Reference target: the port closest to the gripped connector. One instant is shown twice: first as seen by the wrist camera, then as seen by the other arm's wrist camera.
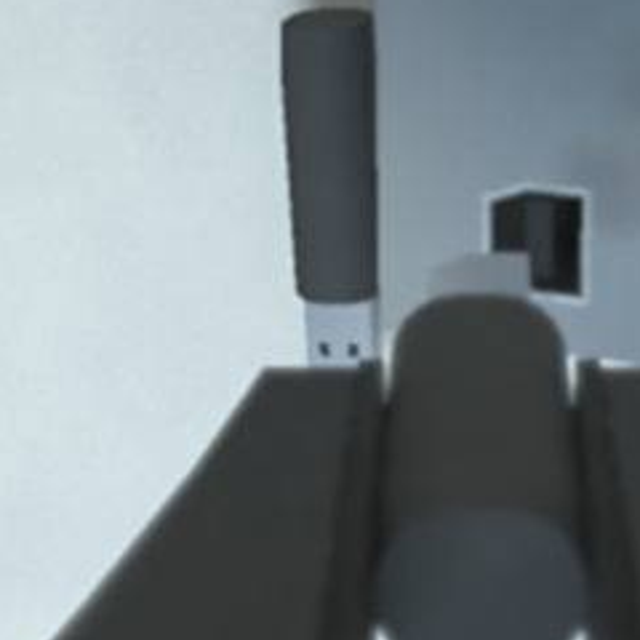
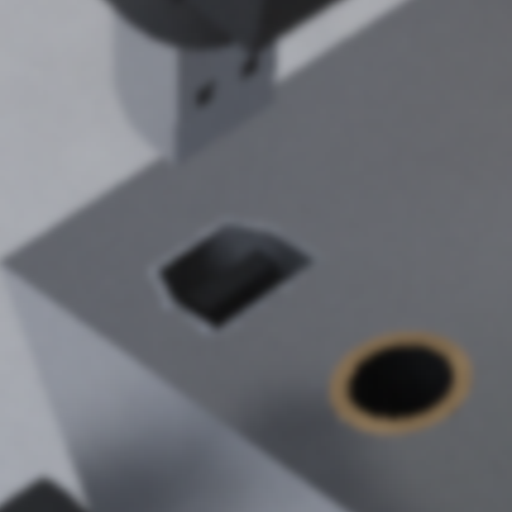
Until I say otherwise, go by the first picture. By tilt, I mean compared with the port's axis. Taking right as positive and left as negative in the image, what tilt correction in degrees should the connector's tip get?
20°
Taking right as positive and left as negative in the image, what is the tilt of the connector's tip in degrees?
-20°
